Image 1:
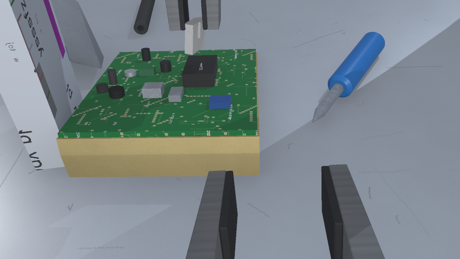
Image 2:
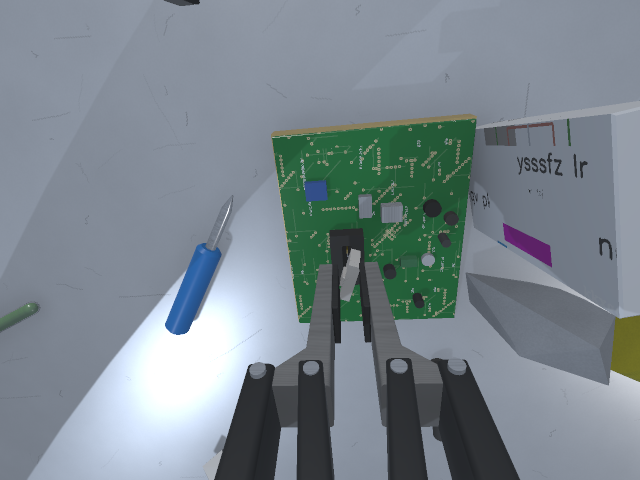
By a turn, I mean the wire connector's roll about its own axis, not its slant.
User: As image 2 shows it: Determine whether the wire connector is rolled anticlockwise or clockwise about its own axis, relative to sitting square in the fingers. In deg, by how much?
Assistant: 17.7° clockwise
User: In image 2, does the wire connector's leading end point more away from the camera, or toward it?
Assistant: Away
